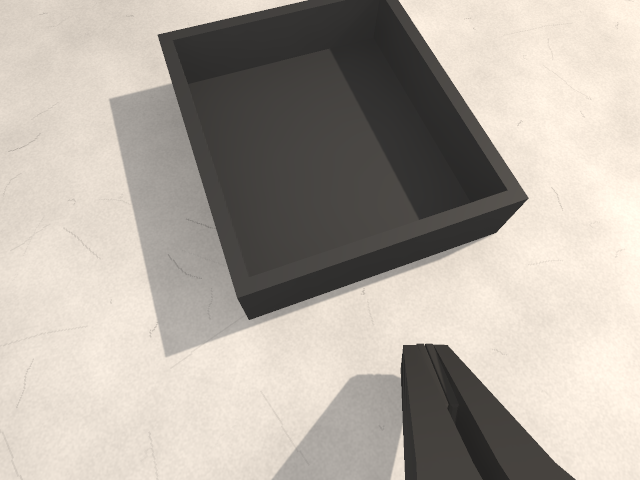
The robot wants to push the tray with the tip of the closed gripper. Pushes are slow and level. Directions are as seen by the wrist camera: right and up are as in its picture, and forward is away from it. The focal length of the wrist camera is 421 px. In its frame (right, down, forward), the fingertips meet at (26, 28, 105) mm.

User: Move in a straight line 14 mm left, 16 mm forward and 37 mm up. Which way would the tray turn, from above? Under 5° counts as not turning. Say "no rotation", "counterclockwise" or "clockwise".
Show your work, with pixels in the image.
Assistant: The push goes from (422, 354) to (360, 211).
In the image, it goes mostly up.
The center of mass is at (324, 140). Projected to the push's height, it's at (325, 135).
The push's line passes through the center of mass.
Pushing up, through the center of mass, slides it with almost no turn.
Answer: no rotation

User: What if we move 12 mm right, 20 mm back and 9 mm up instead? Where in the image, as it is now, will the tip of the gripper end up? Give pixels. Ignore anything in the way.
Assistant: (509, 337)
